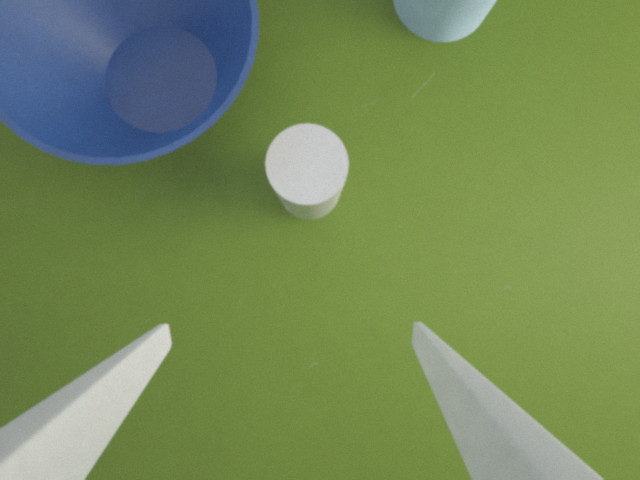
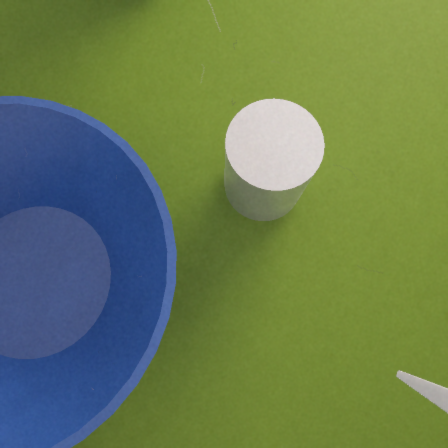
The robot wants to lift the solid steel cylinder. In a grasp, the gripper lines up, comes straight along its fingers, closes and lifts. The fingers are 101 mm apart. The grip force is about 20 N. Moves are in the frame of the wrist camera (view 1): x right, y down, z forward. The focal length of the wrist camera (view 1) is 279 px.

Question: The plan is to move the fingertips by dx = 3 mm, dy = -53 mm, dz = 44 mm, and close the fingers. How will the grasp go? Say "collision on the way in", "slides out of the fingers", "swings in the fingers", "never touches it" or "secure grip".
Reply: slides out of the fingers

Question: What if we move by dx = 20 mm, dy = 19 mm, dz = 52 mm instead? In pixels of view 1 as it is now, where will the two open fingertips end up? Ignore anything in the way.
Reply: (249, 336) and (416, 334)

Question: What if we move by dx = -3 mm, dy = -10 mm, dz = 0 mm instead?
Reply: (162, 310) and (405, 309)

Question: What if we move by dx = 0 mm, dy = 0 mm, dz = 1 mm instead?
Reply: (170, 334) and (412, 332)

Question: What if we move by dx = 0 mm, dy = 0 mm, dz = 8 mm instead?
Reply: (179, 328) and (406, 326)
